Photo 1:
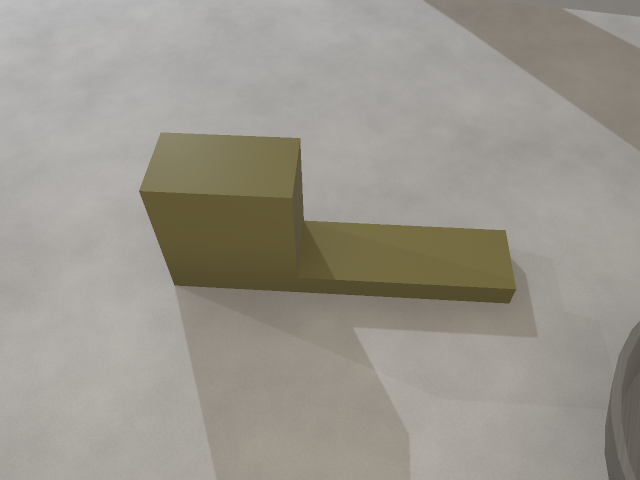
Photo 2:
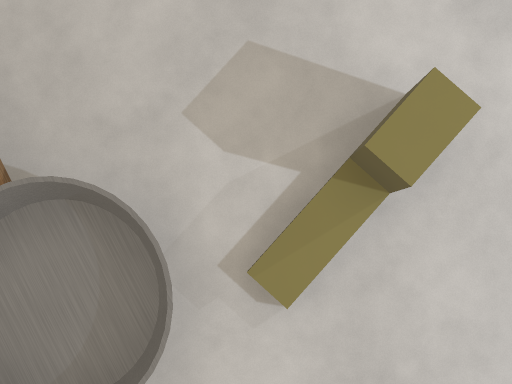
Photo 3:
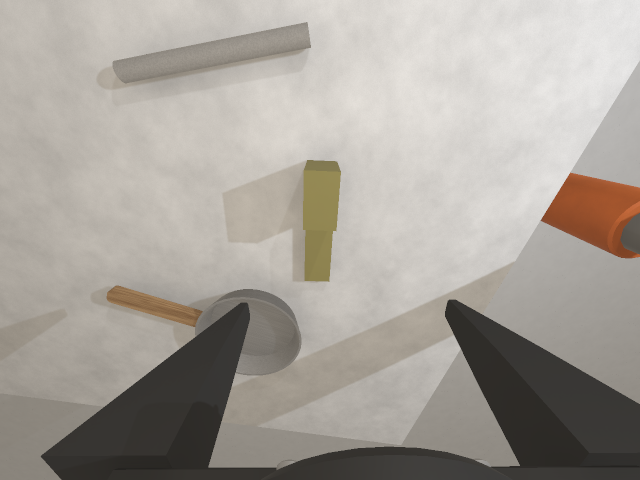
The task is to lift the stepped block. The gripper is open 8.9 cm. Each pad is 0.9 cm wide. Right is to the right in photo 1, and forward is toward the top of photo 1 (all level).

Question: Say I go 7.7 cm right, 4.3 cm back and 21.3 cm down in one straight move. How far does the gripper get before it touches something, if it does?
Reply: All the way
